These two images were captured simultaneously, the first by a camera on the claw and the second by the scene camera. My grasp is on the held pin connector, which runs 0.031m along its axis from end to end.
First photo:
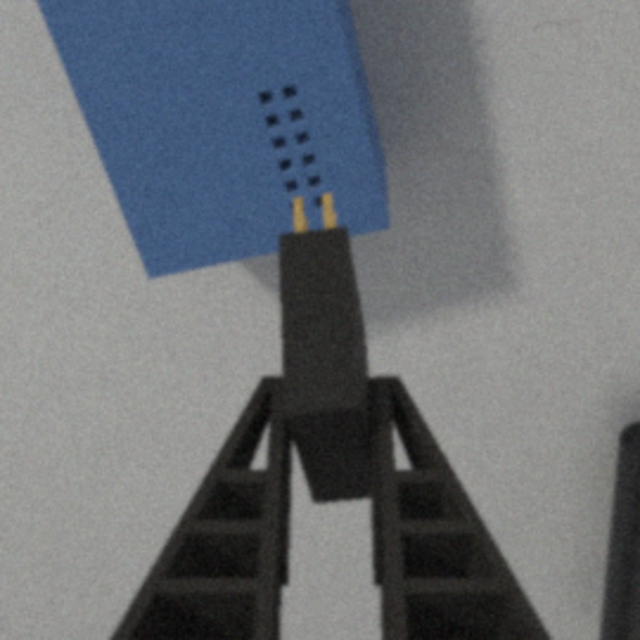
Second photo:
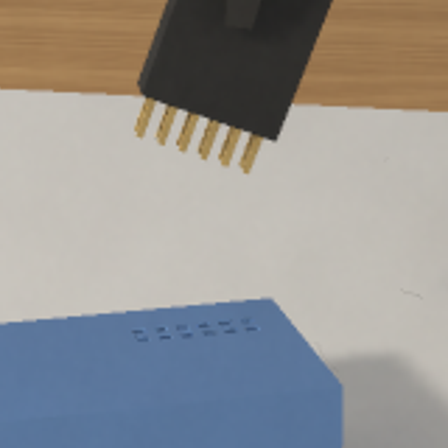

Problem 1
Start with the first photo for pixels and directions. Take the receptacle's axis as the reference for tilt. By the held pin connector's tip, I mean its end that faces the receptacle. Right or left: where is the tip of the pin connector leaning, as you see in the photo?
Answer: left

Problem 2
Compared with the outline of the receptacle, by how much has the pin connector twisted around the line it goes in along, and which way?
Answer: Clockwise, 6.3°.

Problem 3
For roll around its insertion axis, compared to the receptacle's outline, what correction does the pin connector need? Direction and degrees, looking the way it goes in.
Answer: Counterclockwise 6.3°

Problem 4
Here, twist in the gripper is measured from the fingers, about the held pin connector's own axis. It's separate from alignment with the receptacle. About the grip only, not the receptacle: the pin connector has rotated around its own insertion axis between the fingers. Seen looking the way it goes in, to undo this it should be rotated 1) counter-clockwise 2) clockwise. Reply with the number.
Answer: 2

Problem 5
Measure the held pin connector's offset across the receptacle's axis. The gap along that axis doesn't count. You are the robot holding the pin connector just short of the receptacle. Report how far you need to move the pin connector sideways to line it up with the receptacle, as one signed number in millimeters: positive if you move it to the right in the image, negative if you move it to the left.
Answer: -4.5 mm

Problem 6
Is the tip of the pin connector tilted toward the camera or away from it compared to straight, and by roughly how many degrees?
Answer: Toward the camera, 21.2°

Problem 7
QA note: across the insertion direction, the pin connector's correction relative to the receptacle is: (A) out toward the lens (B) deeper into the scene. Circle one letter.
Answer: B

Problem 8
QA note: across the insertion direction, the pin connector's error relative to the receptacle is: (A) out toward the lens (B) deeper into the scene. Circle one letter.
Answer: A

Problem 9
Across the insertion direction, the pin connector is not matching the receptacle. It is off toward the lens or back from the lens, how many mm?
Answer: Toward the lens, 0.7 mm.
